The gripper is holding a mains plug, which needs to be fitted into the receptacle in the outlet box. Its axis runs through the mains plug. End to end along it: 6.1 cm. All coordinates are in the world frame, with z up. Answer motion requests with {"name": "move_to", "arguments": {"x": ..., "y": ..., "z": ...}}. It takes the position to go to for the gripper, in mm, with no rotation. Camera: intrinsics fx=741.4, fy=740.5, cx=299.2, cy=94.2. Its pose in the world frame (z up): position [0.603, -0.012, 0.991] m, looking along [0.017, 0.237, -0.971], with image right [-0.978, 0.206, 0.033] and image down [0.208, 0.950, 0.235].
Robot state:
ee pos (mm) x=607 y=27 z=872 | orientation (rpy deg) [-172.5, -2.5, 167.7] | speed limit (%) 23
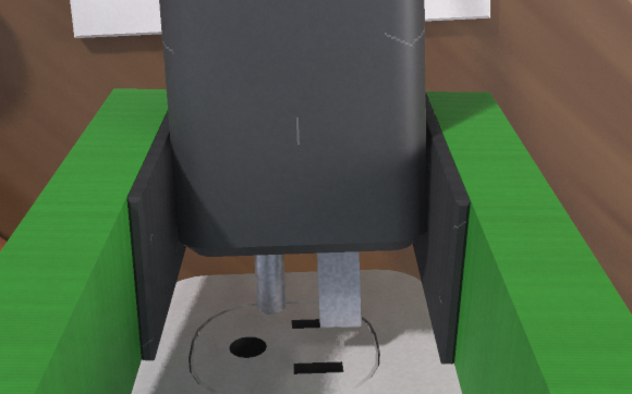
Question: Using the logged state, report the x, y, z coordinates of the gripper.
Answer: x=607 y=27 z=872
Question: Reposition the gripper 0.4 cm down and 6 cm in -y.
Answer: {"name": "move_to", "arguments": {"x": 607, "y": -33, "z": 868}}
